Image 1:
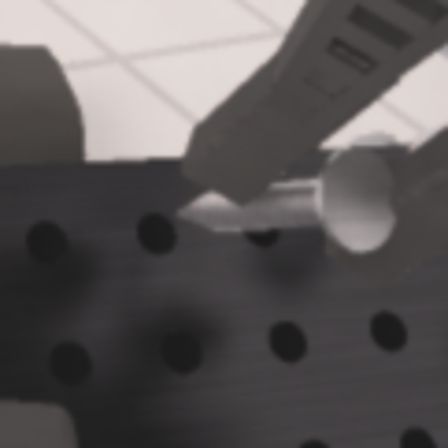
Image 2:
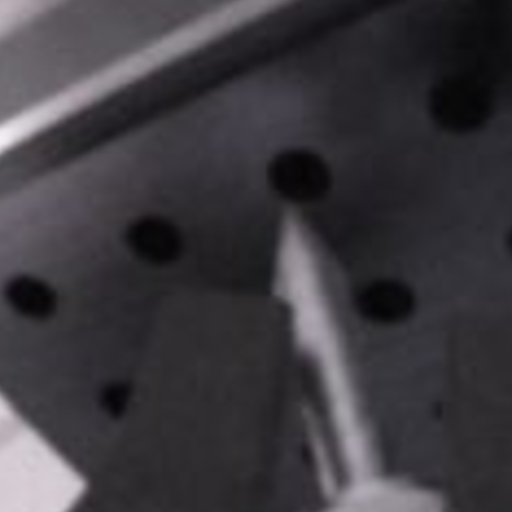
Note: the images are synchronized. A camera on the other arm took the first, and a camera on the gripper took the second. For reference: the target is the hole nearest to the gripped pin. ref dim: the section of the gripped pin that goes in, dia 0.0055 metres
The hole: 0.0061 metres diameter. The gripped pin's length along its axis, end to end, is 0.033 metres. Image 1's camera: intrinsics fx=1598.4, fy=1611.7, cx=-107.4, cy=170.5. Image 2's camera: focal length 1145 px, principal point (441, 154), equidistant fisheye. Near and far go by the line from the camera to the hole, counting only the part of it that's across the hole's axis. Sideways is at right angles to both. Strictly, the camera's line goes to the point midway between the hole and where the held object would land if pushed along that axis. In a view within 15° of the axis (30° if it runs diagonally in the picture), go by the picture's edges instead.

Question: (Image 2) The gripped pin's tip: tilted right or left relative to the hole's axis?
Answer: left
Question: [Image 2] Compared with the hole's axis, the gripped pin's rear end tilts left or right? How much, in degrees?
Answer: right, 17.8 deg
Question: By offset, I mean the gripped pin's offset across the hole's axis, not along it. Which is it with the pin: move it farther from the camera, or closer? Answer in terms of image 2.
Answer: Move it farther from the camera, 1 mm.
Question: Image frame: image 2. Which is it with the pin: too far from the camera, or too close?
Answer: Too close to the camera, 1 mm.
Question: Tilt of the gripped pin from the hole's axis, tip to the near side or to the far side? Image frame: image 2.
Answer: near side
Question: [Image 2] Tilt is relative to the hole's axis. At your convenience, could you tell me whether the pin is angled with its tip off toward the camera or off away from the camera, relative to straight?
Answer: Toward
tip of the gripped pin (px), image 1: (179, 213)
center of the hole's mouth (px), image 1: (156, 234)
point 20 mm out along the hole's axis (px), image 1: (227, 186)
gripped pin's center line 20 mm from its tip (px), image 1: (283, 205)
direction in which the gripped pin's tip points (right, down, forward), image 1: [-0.49, 0.08, 0.87]
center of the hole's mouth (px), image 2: (299, 176)
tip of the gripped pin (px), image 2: (290, 208)
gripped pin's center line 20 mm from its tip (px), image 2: (338, 392)
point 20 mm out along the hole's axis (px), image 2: (271, 321)
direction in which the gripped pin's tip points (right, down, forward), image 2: [-0.27, -0.65, 0.71]
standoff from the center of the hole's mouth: 6 mm
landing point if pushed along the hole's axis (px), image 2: (298, 167)
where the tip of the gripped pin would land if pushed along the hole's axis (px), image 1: (158, 228)
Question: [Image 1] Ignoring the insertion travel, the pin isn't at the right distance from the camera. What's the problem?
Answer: It's too far from the camera.
